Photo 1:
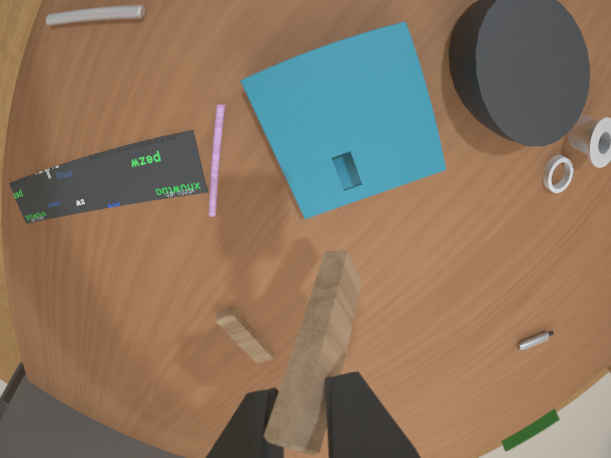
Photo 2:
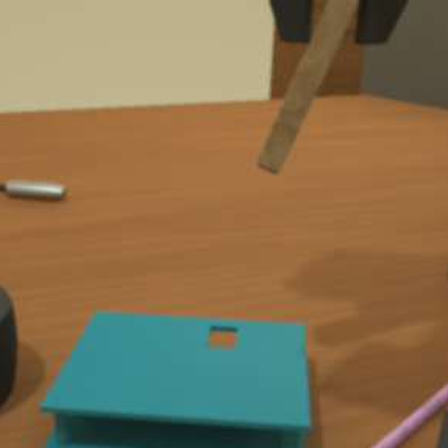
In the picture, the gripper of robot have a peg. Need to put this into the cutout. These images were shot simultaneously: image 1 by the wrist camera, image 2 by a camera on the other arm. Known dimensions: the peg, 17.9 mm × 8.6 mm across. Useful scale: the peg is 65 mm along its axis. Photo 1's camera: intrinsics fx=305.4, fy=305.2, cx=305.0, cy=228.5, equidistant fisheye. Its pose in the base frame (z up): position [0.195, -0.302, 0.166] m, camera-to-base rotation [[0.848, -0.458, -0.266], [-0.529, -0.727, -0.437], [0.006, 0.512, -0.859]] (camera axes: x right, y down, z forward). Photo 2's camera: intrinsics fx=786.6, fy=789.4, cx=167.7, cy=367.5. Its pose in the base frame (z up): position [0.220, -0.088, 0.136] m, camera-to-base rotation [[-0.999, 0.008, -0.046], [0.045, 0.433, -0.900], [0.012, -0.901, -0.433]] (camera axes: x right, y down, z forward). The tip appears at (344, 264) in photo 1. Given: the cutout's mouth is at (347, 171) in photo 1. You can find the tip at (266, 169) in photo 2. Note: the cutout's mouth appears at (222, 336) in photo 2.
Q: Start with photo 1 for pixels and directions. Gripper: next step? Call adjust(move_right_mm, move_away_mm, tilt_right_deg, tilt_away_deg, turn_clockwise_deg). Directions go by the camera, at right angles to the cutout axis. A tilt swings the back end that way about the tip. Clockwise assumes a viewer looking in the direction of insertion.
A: adjust(11.3, -10.6, 20, -11, 0)
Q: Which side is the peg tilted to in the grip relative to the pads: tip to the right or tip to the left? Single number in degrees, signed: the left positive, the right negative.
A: -21
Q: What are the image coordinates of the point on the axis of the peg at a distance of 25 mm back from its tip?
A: (328, 326)
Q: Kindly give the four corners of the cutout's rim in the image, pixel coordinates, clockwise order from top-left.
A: (331, 158), (350, 151), (362, 184), (343, 191)
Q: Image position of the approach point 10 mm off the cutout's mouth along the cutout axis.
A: (349, 178)
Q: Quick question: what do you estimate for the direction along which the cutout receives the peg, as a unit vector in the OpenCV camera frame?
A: [-0.01, -0.51, 0.86]
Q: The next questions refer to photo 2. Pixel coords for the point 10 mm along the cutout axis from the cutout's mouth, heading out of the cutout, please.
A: (223, 311)
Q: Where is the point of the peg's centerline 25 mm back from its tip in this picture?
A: (297, 100)
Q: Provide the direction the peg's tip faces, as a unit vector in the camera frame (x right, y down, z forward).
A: [-0.39, 0.87, 0.30]
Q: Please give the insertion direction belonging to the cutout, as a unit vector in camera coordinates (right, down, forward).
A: [-0.01, 0.90, 0.43]
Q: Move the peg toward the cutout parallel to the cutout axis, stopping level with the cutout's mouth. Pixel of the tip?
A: (255, 328)
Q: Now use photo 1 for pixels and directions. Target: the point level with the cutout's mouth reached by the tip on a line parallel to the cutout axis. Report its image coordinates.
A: (331, 195)
